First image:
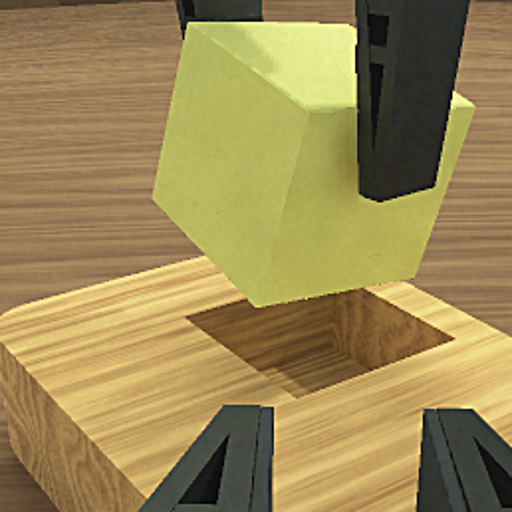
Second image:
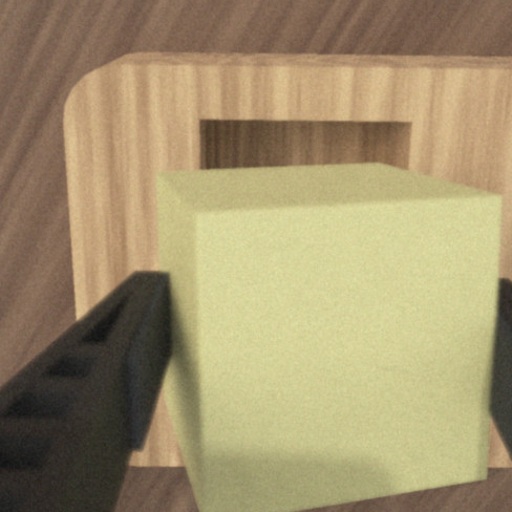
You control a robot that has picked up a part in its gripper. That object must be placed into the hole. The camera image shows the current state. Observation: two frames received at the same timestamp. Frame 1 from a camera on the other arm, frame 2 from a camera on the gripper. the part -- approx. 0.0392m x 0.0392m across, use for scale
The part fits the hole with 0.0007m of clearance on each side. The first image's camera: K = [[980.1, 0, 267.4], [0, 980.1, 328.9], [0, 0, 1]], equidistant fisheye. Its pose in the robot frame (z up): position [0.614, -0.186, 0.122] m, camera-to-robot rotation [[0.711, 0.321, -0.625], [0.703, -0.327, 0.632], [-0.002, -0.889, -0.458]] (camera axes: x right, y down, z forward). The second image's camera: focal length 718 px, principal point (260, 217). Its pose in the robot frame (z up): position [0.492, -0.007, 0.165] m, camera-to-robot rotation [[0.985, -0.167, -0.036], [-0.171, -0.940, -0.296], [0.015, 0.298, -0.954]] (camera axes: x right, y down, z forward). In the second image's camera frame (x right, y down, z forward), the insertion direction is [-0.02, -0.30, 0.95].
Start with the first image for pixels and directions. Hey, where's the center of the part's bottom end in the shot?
(282, 239)
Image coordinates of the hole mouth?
(318, 327)
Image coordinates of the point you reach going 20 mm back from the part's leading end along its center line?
(306, 150)
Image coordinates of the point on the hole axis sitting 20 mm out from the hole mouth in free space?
(320, 237)
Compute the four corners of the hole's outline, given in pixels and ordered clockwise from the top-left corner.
(183, 316), (334, 272), (456, 339), (296, 399)
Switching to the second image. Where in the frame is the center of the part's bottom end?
(271, 277)
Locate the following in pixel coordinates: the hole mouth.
(302, 221)
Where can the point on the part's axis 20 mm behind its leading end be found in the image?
(308, 313)
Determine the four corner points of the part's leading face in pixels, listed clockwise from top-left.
(158, 174), (375, 165), (370, 368), (166, 392)
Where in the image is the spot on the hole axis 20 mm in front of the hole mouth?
(311, 257)
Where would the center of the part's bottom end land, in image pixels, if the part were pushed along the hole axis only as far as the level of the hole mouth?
(268, 242)
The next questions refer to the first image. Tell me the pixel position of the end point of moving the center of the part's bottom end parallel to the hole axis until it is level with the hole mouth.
(281, 321)
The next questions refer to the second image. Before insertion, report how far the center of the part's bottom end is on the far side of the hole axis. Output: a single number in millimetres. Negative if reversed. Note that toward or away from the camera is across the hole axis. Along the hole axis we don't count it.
3
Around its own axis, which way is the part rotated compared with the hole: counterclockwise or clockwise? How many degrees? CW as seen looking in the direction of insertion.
0°
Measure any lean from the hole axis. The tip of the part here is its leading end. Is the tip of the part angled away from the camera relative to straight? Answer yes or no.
yes
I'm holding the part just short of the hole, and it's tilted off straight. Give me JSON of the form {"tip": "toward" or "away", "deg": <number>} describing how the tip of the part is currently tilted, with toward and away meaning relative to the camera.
{"tip": "away", "deg": 4}
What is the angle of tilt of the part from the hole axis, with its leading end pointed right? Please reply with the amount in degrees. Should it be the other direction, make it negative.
-15
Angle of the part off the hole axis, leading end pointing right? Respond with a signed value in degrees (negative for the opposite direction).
-15
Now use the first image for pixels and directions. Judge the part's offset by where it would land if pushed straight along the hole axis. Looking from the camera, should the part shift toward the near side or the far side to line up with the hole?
Near side
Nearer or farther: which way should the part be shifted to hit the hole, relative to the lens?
Nearer
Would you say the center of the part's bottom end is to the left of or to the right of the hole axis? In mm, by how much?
left, 8 mm
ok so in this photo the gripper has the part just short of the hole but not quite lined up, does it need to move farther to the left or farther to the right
farther to the right
